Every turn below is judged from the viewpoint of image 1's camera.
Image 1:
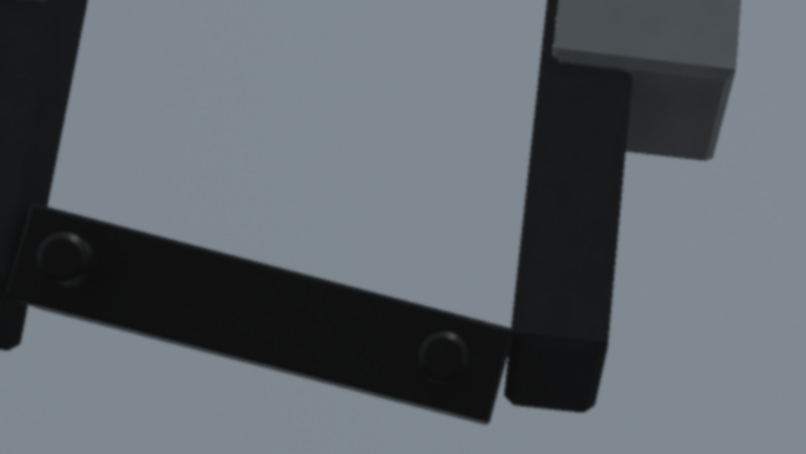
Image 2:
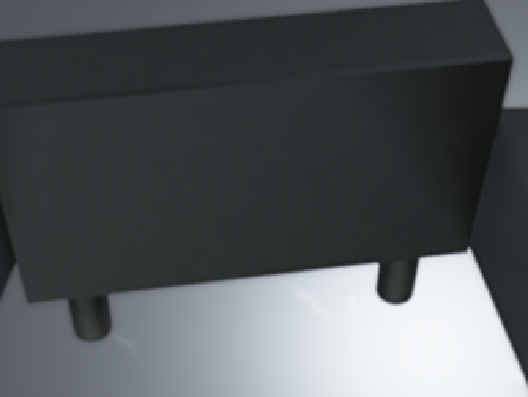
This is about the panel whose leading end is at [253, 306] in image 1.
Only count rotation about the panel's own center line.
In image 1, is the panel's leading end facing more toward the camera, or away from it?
Toward
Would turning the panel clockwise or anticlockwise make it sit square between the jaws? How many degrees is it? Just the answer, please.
8.4° anticlockwise
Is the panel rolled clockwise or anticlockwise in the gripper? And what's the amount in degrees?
8.4° clockwise
